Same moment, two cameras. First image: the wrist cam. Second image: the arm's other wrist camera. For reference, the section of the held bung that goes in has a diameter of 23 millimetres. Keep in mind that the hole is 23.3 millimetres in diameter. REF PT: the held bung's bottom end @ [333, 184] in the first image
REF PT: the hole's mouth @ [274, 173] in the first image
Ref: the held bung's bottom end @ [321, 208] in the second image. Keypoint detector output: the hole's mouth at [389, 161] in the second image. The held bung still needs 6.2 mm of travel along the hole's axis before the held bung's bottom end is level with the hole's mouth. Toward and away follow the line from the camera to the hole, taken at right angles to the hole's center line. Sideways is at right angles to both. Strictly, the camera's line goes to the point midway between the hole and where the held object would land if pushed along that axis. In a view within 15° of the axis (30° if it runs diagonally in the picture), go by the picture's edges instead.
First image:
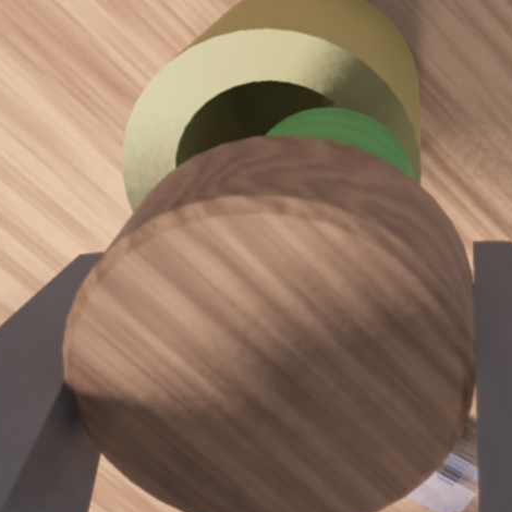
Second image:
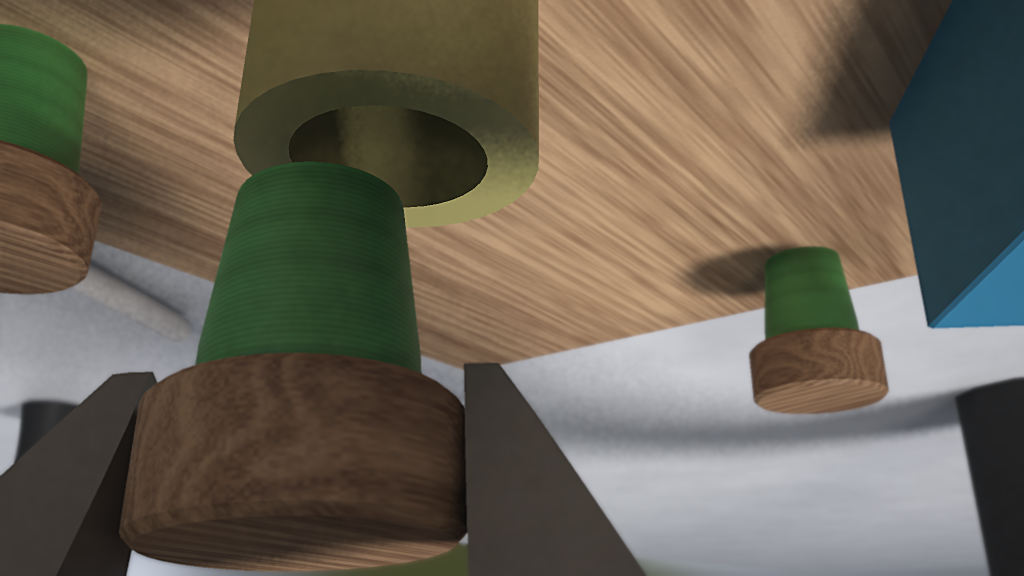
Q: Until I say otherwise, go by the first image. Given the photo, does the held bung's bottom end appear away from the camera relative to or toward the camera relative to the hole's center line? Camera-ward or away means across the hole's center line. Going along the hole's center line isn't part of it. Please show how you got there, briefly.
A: The first image: leading end at [333, 184], hole at [274, 173]
The second image: leading end at [321, 208], hole at [389, 161]
Let g be the gap along the axis, d the offset away from the first image's camera, and s the offset to the right in the first image
s ≈ 6.8 mm
In the first image it looks -1.3 mm out along the axis: 0.35 g + 0.93 d - 0.08 s = -1.3
In the second image it looks 6.1 mm out along the axis: 0.87 g - 0.49 d - 0.12 s = 6.1
Solving: g = 6.2 mm, d = -3.1 mm
Answer: toward
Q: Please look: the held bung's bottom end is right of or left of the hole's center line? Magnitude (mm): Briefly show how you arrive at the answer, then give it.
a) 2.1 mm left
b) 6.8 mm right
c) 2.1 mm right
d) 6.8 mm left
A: Leading end at [333, 184], hole at [274, 173]
Gap along the axis ≈ 6.2 mm
Pushed straight in, it lands at [337, 167]
Its miss has a component of 57.1 px right
Scale that way ≈ 8.4 px/mm
Offset = 57.1 / 8.4 = 6.8 mm
Answer: b
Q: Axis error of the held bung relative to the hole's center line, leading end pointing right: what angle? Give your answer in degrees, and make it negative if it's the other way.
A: 1
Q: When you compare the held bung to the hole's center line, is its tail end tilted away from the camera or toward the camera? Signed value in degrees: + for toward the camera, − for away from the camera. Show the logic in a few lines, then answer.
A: If it were straight, the held bung would be seen about 20° from end-on
It's seen about 26° from end-on
Its tail end leans 26 - 20 = 6° away from the camera, so its leading end points toward the camera
Answer: -6
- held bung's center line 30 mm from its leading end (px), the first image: [288, 328]
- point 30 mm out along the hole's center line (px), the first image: [228, 281]
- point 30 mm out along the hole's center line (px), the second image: [371, 410]
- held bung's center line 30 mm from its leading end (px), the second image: [305, 464]
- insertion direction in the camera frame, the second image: [0.01, -0.93, 0.37]
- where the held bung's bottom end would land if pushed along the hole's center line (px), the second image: [326, 162]
